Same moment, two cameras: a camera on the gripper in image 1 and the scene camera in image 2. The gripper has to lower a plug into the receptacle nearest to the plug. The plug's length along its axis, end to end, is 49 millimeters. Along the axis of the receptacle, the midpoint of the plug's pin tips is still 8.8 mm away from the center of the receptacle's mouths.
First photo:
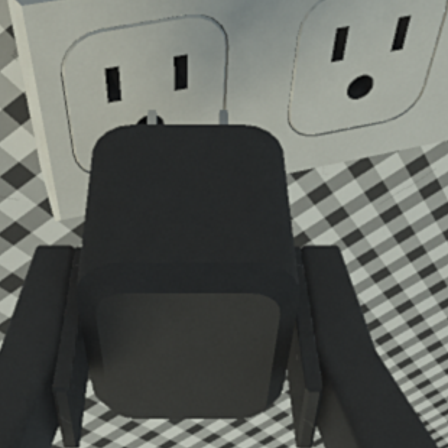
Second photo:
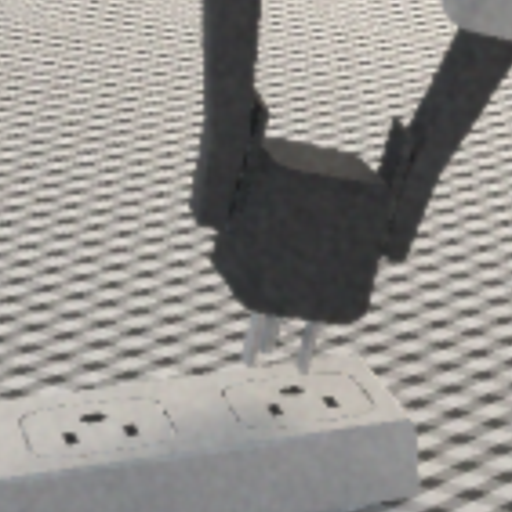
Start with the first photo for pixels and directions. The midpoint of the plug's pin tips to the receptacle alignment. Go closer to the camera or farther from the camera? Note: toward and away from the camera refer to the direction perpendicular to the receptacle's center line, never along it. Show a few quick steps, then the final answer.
The first photo: tip at (187, 145), receptacle at (148, 102)
The second photo: tip at (269, 360), receptacle at (297, 398)
Let g be the gap along the axis, d the offset away from the first photo's camera, and s the offset to the right in the first photo
s ≈ 3.5 mm
In the first photo it looks 10.0 mm out along the axis: 0.63 g + 0.78 d - 0.01 s = 10.0
In the second photo it looks 9.4 mm out along the axis: 0.94 g + 0.3 d - 0.17 s = 9.4
Solving: g = 8.8 mm, d = 5.8 mm
So: closer
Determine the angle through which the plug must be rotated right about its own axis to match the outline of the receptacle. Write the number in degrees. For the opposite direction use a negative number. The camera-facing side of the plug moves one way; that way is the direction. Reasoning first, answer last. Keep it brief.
Across its tip, its midline runs from (149, 145) to (225, 145)
Matched to the receptacle, that would run from (149, 145) to (225, 145)
So it's rolled about 0°
So: 0
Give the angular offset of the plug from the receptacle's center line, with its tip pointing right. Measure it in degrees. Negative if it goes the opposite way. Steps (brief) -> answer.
Tip at (187, 145)
30 mm back along its center line: (187, 266)
If it were straight, that would be at (239, 261)
The difference has a component of 49.2 px left
At about 6.13 px/mm, that's 49.2 / 6.13 = 8.0 mm
Its rear end leans asin(8.0 / 30) = 15° that way, so its tip points right
So: 15
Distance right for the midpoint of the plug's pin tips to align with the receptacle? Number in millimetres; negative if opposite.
-3.5
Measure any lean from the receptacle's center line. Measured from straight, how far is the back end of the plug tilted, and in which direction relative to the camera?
6°, toward the camera
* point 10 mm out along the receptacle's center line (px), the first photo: (162, 135)
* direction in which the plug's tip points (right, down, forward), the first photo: [0.00, -0.79, 0.61]
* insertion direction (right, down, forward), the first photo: [-0.28, -0.76, 0.58]
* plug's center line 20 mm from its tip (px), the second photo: (289, 279)
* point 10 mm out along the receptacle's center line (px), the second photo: (295, 358)
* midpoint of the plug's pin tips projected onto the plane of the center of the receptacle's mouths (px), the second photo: (271, 395)
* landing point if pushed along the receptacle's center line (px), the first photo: (174, 116)
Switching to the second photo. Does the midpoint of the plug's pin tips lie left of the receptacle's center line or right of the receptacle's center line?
left
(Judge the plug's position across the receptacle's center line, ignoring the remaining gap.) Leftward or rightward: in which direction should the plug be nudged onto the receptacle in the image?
Rightward
